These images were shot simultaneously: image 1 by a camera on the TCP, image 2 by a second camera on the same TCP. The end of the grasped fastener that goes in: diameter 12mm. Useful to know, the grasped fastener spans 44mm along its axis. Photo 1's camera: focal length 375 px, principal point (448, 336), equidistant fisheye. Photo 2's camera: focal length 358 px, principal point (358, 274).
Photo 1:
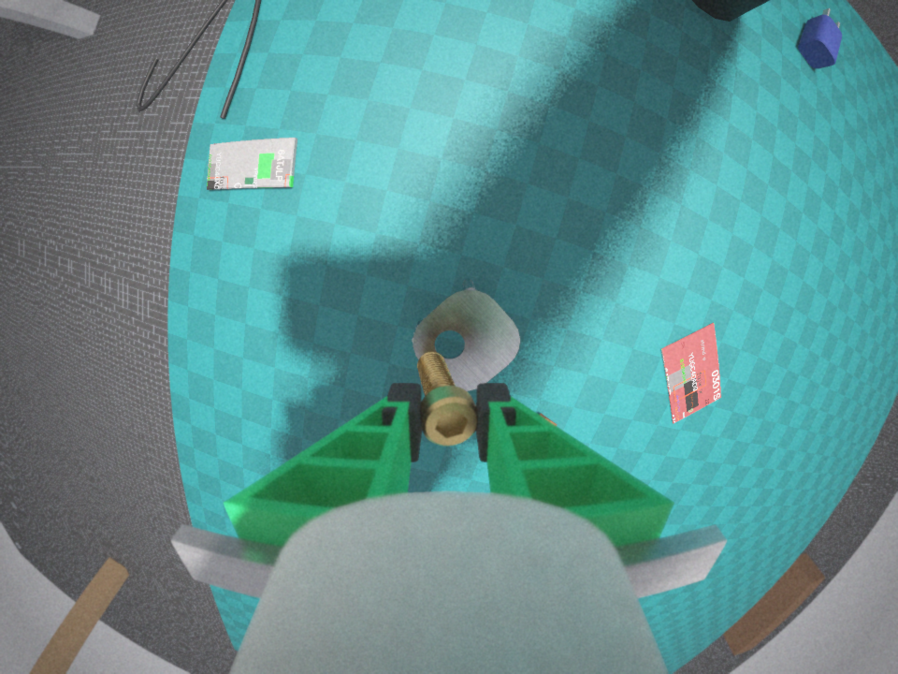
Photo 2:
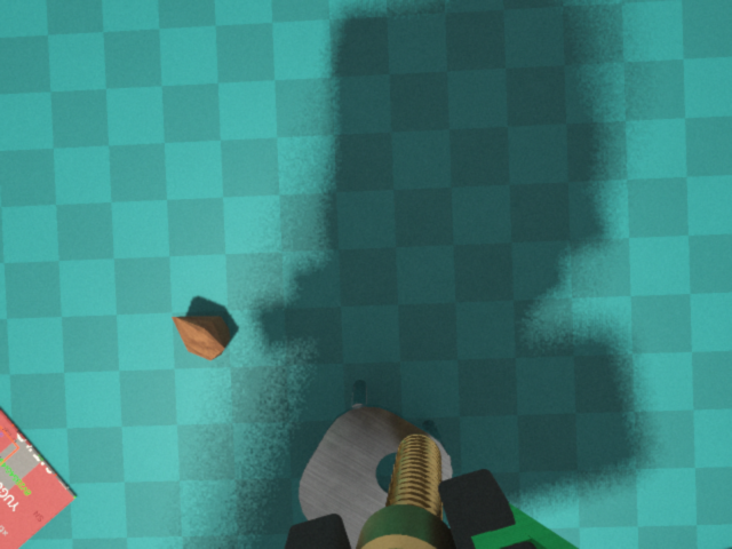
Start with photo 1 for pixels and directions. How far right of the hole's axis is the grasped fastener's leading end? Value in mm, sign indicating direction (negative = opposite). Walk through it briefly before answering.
Tip at (431, 364), hole at (449, 344)
Gap along the axis ≈ 5.3 mm
Pushed straight in, it lands at (431, 359)
Its miss has a component of 17.3 px left
Scale that way ≈ 2.36 px/mm
Offset = 17.3 / 2.36 = 7.3 mm
So: -7.3

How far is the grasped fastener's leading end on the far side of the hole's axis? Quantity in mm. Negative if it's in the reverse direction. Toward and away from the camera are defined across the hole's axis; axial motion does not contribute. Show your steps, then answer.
Photo 1: tip at (431, 364), hole at (449, 344)
Photo 2: tip at (419, 454), hole at (397, 474)
Let g be the gap along the axis, d the offset away from photo 1's camera, and s the offset to the right in photo 1
s ≈ -7.3 mm
In photo 1 it looks 7.9 mm out along the axis: 0.33 g + 0.94 d + 0.07 s = 7.9
In photo 2 it looks -4.0 mm out along the axis: 0.5 g - 0.86 d + 0.08 s = -4.0
Solving: g = 5.3 mm, d = 7.1 mm
So: 7.1

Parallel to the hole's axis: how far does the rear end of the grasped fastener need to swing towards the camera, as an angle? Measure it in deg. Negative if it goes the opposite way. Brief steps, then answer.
Tip at (431, 364)
30 mm back along its center line: (443, 401)
If it were straight, that would be at (427, 397)
The difference has a component of 3.3 px away from the camera
At about 2.58 px/mm, that's 3.3 / 2.58 = 1.3 mm
Its rear end leans asin(1.3 / 30) = 2° that way, so its tip points towards the camera
So: 2
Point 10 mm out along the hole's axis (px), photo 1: (449, 353)
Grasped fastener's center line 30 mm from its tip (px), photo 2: (411, 533)
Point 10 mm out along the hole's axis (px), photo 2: (401, 495)
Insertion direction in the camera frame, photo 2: [0.02, -0.01, 1.00]
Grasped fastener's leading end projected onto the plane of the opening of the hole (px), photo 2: (416, 444)

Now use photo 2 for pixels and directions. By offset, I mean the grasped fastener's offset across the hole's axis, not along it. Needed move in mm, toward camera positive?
-7.2 mm

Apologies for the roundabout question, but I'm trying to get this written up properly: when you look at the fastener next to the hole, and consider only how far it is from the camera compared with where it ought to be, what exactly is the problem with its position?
It's too close to the camera
